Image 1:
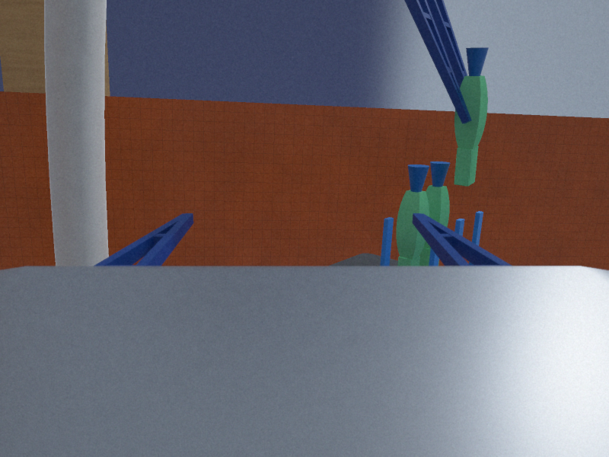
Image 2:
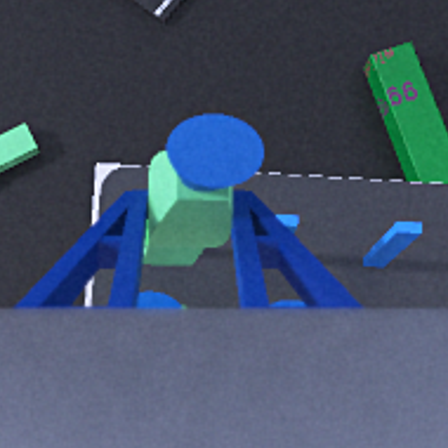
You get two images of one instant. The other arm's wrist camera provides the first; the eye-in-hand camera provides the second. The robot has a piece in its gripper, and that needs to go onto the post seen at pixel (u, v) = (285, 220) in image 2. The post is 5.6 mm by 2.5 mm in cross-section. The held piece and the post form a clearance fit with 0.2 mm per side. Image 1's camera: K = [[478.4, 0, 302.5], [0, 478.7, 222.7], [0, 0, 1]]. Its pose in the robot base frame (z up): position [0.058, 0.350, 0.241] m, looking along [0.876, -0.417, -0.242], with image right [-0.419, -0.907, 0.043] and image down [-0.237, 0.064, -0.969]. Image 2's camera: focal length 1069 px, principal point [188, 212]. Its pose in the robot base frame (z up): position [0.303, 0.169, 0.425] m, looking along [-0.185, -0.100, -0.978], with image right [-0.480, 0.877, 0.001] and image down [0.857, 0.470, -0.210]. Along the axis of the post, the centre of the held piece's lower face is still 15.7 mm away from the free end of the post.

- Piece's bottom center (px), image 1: [464, 183]
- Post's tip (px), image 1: [460, 219]
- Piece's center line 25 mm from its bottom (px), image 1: [468, 140]
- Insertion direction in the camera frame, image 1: [-0.04, 0.97, 0.24]
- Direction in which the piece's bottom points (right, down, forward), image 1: [0.02, 0.94, 0.33]
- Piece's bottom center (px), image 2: [166, 245]
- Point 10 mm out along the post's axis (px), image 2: [289, 210]
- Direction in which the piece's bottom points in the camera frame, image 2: [-0.12, 0.22, 0.97]
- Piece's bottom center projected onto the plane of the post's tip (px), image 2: [167, 257]
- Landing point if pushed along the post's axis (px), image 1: [461, 209]
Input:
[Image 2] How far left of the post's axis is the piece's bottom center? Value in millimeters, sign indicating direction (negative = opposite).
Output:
+27.1
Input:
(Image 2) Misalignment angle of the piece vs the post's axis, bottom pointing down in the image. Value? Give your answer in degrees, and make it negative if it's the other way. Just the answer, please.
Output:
0
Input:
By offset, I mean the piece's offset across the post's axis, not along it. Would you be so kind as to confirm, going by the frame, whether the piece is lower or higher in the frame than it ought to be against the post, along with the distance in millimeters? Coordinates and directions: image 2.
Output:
Lower, 8.8 mm
